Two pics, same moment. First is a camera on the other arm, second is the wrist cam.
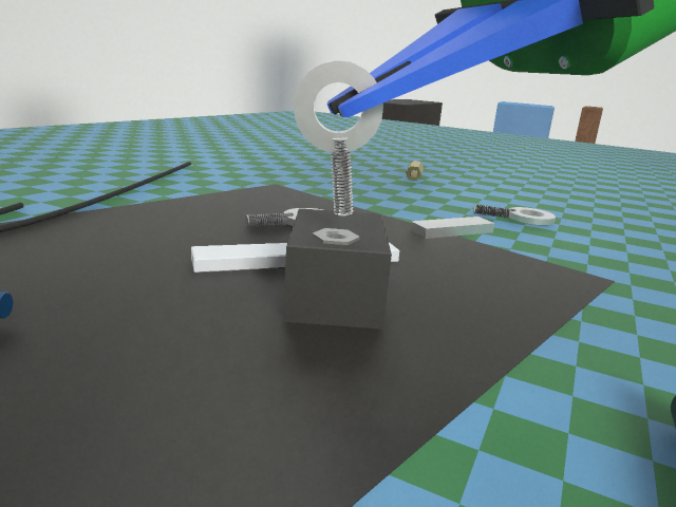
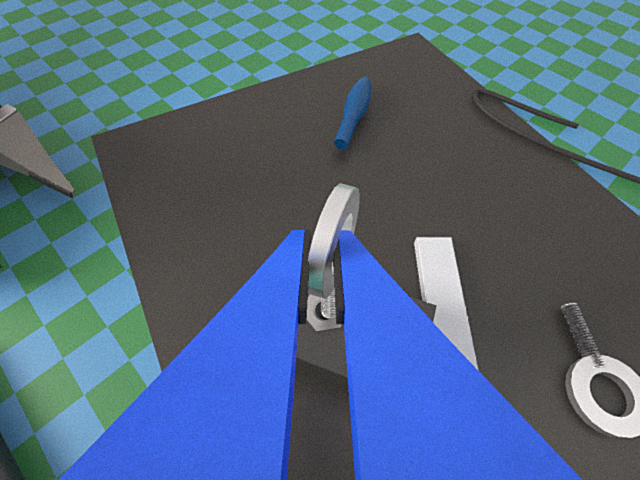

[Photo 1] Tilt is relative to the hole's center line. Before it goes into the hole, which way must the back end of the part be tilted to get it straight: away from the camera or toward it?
The back end must be tilted 3° away from the camera.

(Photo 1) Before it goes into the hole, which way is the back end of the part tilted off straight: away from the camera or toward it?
The back end is tilted 3° toward the camera.

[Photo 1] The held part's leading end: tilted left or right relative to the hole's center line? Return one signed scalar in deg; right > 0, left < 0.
7

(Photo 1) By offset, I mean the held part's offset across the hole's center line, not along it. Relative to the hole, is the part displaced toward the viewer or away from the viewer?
Away from the viewer

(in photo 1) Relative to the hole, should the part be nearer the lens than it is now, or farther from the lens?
Nearer

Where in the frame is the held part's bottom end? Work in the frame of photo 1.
(343, 213)

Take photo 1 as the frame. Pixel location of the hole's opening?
(336, 234)

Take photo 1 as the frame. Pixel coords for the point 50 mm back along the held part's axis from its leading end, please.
(337, 84)

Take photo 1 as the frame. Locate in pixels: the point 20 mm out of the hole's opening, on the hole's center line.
(339, 186)

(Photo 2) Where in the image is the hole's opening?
(325, 309)

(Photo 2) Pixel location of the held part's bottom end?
(331, 310)

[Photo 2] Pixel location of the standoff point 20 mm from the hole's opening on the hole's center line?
(325, 289)

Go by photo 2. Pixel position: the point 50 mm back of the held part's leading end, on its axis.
(335, 222)

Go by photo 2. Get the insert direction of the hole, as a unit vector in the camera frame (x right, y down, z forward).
[-0.01, 0.51, 0.86]

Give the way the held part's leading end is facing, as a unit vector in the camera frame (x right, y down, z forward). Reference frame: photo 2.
[-0.01, 0.62, 0.78]

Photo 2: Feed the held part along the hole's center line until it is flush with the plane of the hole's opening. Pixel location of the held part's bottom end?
(330, 317)

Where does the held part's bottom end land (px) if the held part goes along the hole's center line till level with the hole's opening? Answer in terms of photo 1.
(342, 232)
